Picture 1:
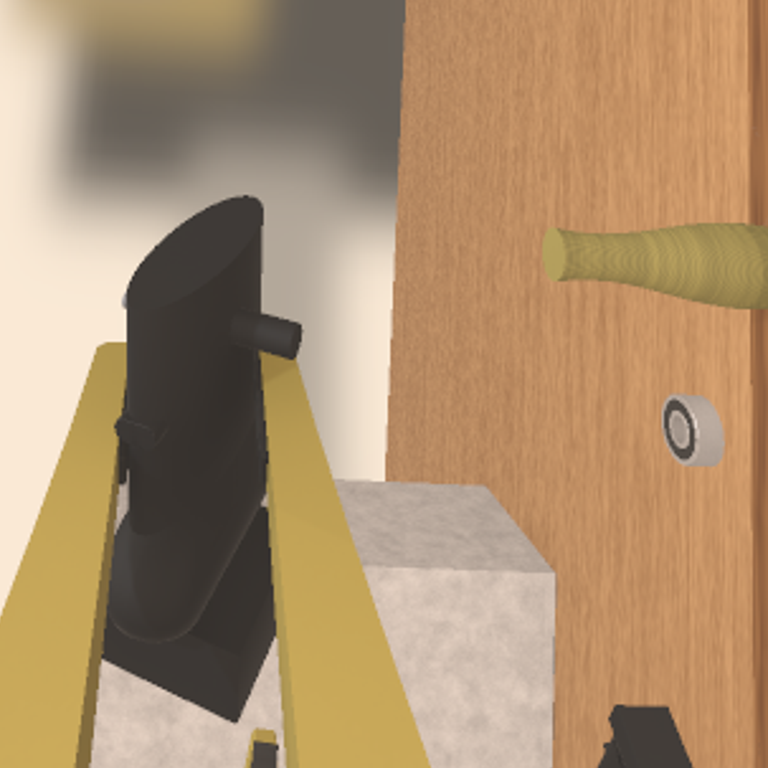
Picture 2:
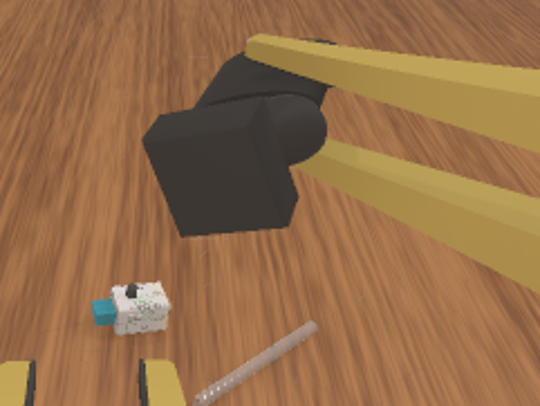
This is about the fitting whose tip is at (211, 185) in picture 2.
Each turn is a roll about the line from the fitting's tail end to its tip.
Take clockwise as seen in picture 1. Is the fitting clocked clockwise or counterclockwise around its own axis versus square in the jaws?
clockwise
